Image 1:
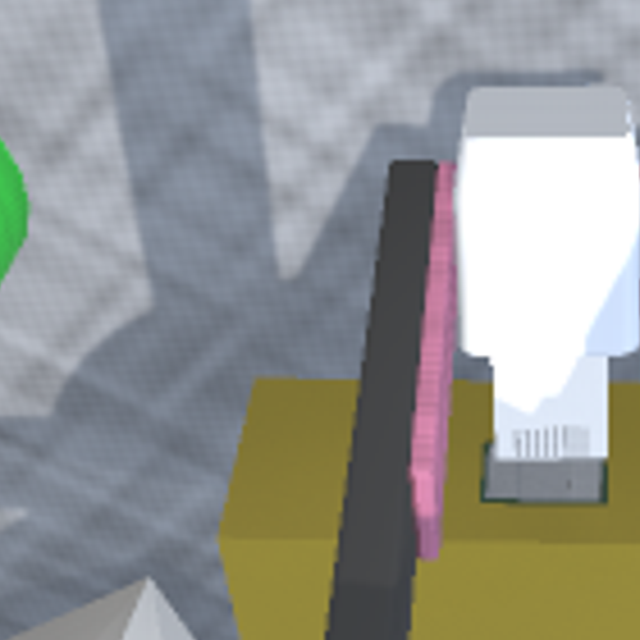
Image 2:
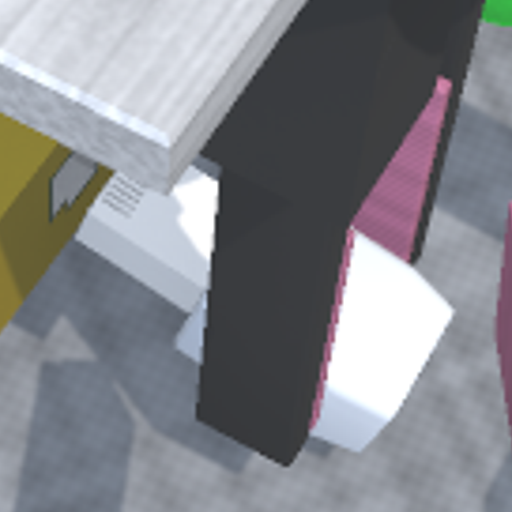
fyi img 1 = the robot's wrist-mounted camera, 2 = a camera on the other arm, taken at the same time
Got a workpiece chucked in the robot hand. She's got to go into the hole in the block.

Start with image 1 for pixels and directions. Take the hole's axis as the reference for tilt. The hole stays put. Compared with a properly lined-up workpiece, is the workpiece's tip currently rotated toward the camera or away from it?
The tip is rotated 14° toward the camera.
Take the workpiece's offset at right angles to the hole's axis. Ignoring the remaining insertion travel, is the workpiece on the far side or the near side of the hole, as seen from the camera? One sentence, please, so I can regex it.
It is on the far side.
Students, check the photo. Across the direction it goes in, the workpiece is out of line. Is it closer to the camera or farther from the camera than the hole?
Farther
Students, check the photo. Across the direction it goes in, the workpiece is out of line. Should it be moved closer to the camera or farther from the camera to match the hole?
Closer
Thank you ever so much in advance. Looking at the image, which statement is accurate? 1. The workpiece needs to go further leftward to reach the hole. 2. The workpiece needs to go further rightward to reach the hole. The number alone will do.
1
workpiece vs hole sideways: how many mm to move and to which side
0.8 mm, left
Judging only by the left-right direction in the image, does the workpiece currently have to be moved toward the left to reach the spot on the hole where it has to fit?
Yes
